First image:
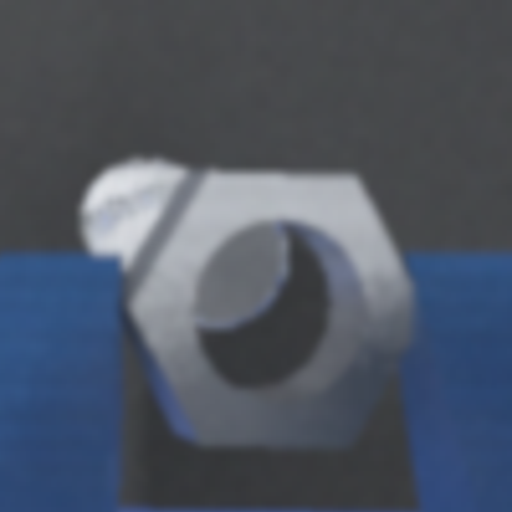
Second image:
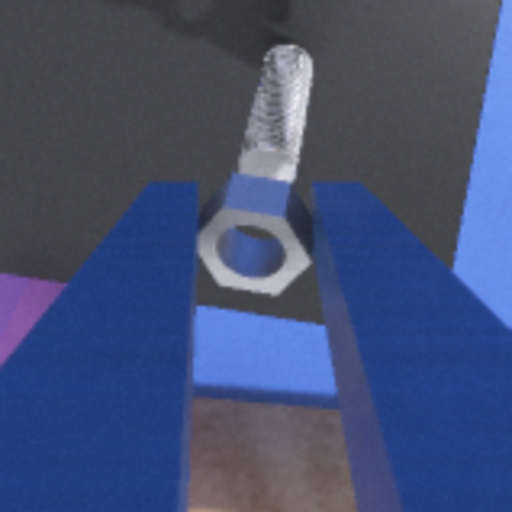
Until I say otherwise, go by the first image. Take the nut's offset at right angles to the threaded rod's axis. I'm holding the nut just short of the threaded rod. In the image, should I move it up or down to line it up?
up
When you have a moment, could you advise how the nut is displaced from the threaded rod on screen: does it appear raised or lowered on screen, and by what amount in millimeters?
Lowered, 1.1 mm
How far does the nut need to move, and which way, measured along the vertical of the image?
1.1 mm toward the top
